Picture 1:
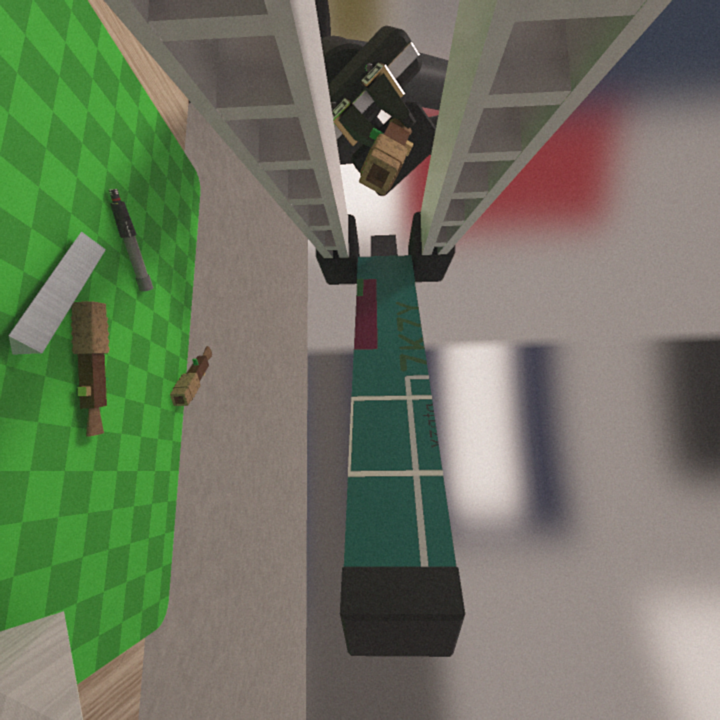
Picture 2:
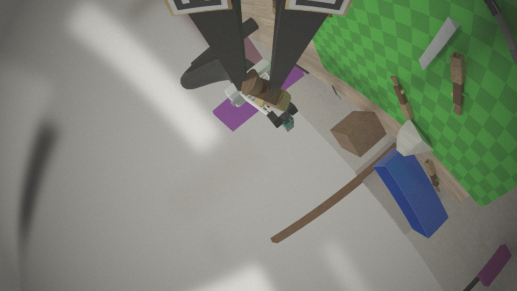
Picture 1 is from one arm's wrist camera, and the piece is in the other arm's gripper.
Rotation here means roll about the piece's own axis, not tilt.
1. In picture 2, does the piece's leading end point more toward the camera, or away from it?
Away

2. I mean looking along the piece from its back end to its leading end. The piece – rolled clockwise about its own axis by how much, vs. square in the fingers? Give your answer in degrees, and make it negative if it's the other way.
23
